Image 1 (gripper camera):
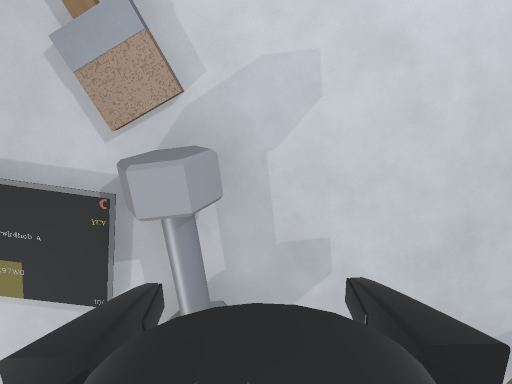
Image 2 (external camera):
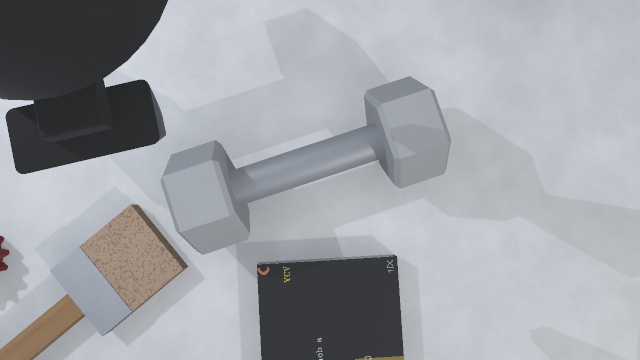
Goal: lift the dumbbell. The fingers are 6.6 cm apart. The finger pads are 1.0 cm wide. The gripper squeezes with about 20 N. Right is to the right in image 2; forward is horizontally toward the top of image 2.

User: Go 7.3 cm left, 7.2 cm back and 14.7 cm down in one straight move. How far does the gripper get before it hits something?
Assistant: About 16.8 cm
